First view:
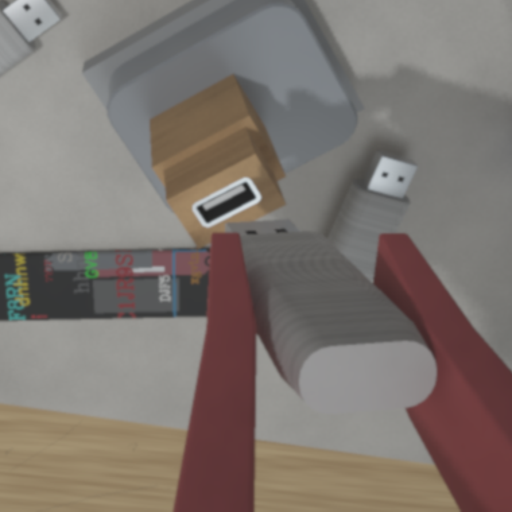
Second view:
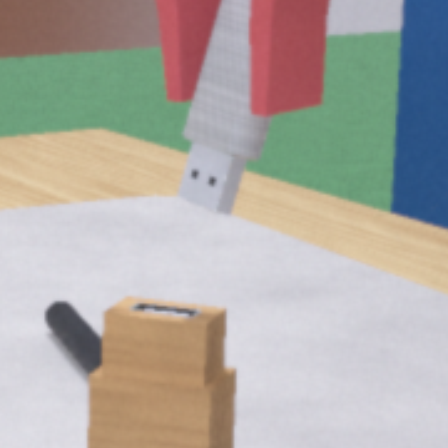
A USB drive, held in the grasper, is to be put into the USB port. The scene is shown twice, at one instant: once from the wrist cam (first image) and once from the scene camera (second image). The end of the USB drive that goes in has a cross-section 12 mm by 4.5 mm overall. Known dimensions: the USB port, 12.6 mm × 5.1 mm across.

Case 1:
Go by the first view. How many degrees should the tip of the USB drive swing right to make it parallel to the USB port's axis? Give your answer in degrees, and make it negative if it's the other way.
+9
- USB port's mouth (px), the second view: (165, 310)
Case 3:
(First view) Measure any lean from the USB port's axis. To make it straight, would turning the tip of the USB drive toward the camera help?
Yes
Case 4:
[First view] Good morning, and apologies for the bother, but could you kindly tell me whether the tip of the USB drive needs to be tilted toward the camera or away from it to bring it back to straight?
Toward
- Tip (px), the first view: (257, 232)
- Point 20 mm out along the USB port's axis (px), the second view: (168, 213)
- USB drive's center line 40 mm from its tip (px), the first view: (345, 347)
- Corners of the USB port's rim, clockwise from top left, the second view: (131, 309), (140, 303), (199, 310), (191, 316)
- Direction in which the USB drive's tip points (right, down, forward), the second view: [-0.26, 0.95, 0.15]
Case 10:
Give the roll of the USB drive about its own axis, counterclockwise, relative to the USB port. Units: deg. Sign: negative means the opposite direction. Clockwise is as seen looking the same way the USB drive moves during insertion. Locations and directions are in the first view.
-30
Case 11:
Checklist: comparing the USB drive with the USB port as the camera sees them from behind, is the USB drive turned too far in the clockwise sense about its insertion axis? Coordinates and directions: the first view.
Yes
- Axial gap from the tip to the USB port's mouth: 21 mm
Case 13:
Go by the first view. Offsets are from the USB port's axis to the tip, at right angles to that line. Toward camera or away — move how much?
6 mm away from the camera.
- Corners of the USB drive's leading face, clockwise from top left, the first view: (224, 222), (289, 218), (289, 242), (225, 246)
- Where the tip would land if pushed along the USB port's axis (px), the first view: (240, 173)
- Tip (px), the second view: (203, 206)
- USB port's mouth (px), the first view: (226, 202)
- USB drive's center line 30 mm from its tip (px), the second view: (245, 62)
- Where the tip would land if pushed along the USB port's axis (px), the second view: (199, 308)
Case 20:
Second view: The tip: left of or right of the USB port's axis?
Right
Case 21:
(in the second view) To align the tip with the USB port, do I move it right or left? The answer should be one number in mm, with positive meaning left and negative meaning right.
+7
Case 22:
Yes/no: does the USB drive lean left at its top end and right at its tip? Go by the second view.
no
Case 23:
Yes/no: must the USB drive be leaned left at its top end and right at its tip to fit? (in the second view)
yes
